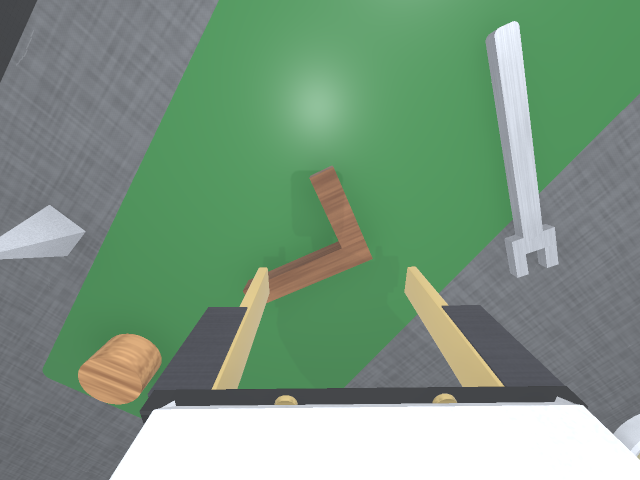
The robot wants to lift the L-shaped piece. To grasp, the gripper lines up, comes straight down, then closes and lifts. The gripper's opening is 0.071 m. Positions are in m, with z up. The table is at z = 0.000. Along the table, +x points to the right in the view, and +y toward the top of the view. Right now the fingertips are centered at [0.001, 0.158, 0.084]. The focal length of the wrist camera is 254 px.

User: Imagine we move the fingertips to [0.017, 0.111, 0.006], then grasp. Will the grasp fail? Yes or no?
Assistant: Yes

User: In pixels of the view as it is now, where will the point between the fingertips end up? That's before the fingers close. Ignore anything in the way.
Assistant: [347, 284]

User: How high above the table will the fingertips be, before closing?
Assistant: 0.006 m
